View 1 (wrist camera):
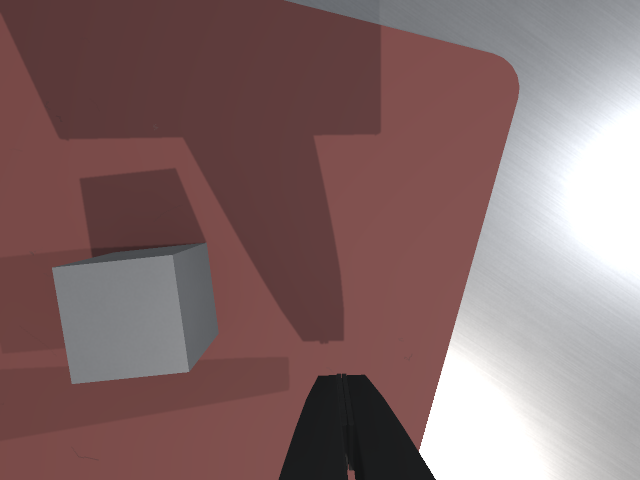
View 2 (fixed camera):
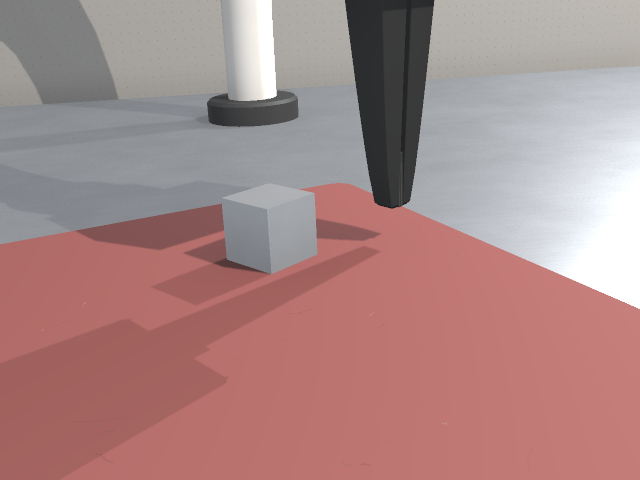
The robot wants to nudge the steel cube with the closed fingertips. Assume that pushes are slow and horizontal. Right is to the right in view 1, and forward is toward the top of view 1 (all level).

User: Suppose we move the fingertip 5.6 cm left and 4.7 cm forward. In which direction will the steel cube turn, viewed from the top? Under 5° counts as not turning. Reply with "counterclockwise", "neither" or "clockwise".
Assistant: counterclockwise

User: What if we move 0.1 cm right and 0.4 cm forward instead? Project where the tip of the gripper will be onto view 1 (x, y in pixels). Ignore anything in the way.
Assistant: [346, 377]

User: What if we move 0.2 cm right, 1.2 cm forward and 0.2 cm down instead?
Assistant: [349, 351]

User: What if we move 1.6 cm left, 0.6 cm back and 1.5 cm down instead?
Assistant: [292, 388]

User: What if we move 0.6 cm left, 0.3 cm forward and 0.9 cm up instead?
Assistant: [320, 395]
